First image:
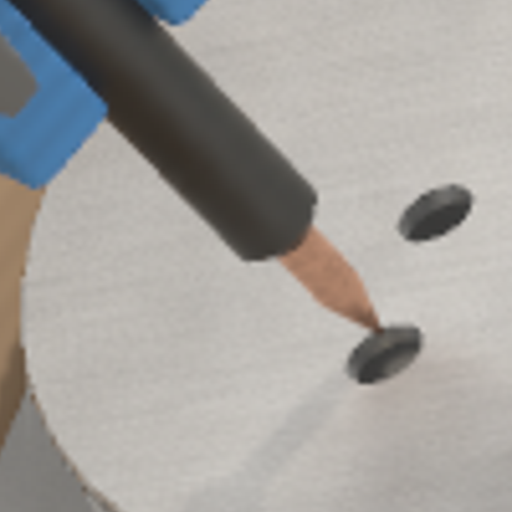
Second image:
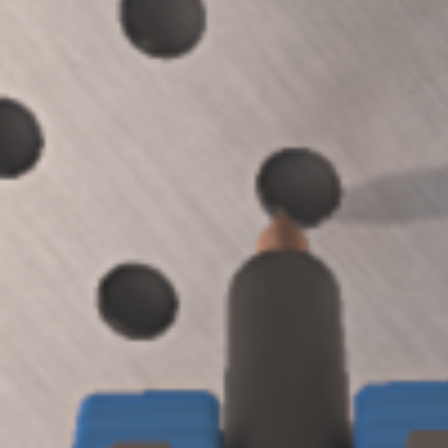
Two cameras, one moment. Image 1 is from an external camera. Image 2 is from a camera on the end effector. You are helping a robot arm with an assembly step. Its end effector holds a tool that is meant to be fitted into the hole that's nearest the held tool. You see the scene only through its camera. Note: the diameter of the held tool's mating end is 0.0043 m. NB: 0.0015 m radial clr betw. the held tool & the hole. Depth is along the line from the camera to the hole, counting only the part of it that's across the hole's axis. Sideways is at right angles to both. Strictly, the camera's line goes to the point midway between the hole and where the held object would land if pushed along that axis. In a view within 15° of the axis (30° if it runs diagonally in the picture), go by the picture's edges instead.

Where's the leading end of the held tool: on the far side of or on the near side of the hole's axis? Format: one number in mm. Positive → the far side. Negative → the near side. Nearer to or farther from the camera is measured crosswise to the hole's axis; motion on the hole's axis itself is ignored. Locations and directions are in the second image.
2.7
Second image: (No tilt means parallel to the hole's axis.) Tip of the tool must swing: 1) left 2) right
2
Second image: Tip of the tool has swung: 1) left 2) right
1
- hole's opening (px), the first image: x=384, y=353
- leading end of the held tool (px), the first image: x=381, y=333
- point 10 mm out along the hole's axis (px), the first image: x=337, y=269
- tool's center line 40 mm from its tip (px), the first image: x=104, y=41
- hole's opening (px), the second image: x=298, y=188
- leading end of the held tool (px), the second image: x=281, y=215
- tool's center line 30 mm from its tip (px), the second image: x=287, y=391
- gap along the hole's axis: 0.2 mm
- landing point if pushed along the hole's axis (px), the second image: x=281, y=214
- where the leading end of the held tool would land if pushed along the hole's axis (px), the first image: x=382, y=334
